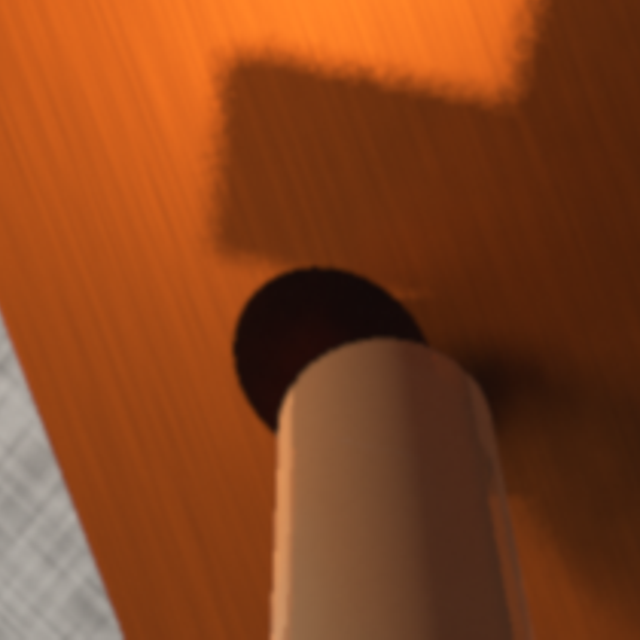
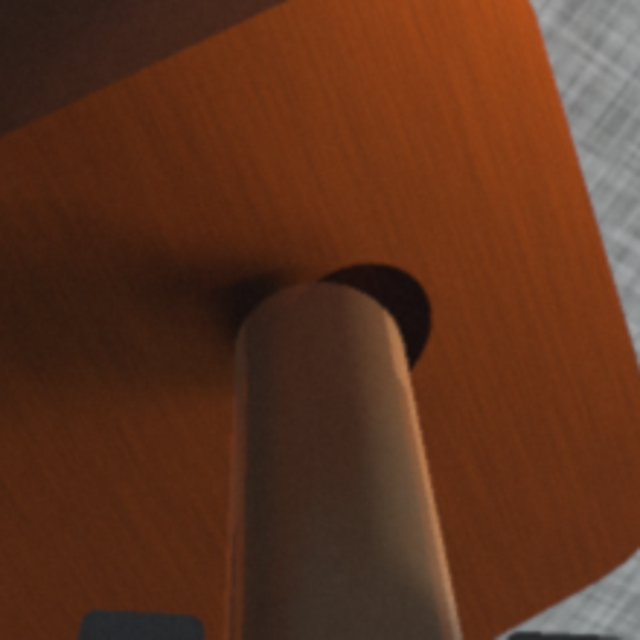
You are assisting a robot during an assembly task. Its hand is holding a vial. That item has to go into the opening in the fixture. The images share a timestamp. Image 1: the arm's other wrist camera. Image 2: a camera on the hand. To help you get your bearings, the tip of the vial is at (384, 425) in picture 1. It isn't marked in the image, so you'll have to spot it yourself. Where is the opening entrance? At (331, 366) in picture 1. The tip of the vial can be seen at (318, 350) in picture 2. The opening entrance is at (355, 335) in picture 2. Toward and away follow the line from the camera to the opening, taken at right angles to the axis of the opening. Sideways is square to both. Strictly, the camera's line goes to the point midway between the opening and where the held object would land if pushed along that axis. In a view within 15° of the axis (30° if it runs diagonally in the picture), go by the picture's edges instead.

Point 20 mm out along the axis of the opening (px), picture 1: (234, 533)
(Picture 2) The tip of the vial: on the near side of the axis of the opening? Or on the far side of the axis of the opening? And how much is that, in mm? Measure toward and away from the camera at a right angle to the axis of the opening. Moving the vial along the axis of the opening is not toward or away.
3.6 mm to the near side
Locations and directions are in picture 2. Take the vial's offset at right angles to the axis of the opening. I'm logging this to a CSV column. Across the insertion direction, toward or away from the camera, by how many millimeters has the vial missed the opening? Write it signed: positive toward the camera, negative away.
3.6
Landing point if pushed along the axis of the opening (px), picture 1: (395, 401)
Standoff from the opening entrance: 3.2 mm
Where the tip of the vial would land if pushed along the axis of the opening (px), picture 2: (306, 326)
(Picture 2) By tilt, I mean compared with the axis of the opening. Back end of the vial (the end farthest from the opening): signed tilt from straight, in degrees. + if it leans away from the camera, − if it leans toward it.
-11.0°
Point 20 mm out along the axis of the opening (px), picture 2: (455, 507)
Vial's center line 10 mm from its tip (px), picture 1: (392, 524)
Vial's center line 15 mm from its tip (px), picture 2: (328, 474)
